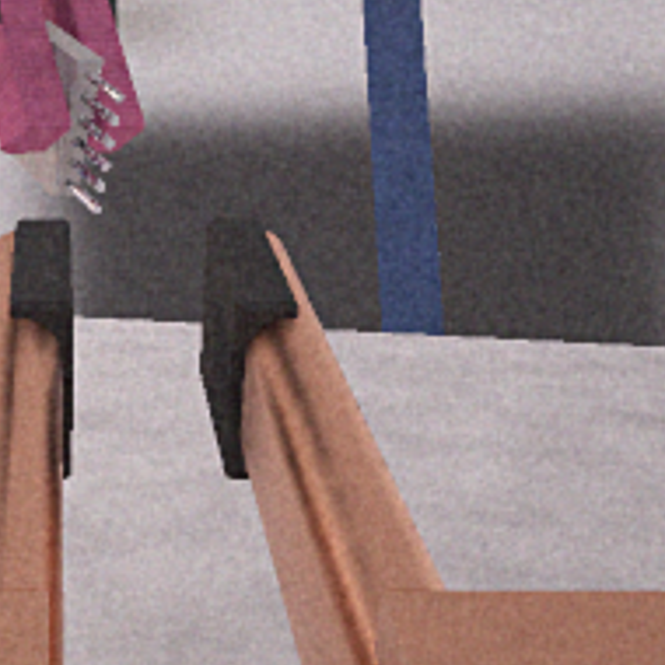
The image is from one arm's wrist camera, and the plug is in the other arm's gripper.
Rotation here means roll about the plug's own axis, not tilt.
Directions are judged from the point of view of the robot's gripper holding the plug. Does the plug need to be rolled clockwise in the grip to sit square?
no
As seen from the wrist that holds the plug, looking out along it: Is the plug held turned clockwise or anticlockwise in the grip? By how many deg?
clockwise, 5°
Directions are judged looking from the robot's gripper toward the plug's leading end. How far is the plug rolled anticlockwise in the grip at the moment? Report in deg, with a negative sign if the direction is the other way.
-5
